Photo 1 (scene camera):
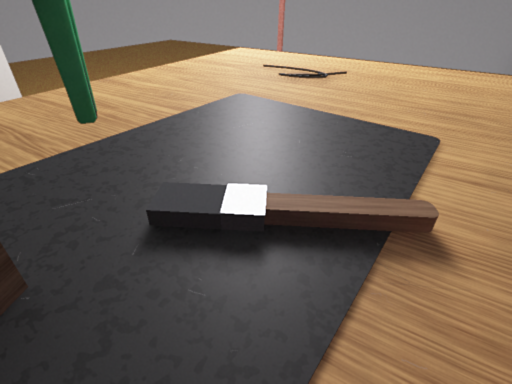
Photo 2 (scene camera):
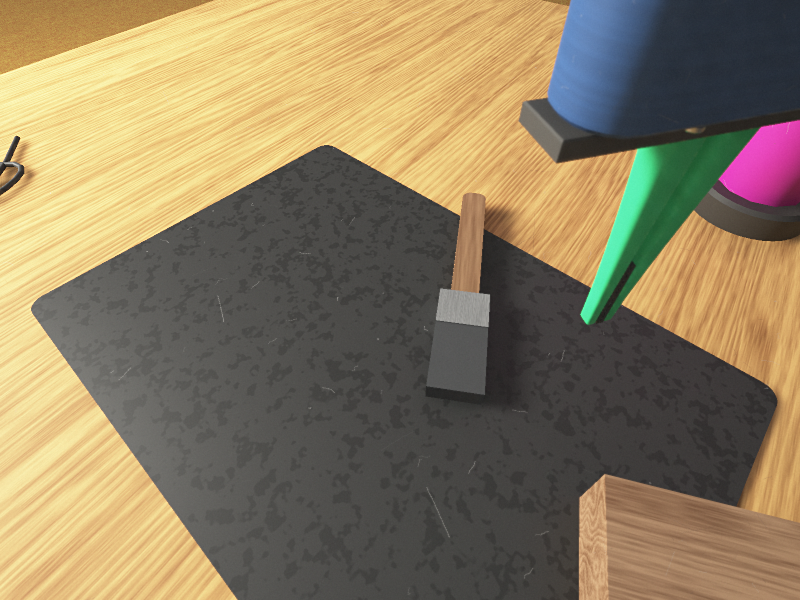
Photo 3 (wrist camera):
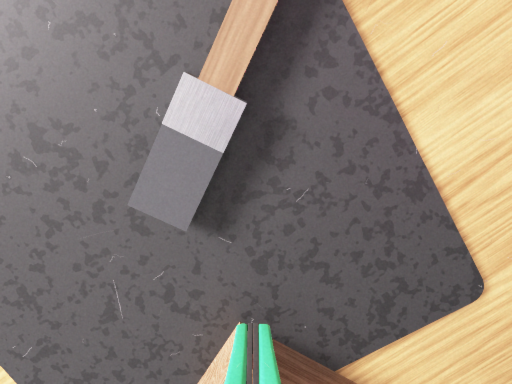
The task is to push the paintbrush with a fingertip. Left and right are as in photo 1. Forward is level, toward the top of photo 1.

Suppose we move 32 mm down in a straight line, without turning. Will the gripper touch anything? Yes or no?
No
